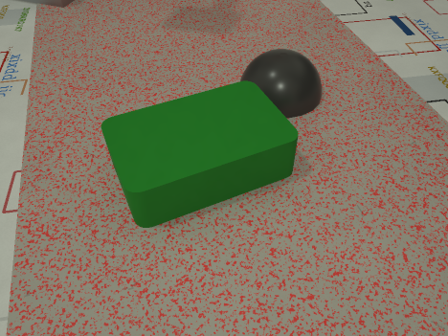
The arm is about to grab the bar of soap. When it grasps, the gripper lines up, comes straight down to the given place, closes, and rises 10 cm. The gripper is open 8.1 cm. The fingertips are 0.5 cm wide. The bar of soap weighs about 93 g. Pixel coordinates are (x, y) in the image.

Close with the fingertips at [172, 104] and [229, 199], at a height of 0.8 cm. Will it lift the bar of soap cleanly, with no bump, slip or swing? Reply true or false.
true
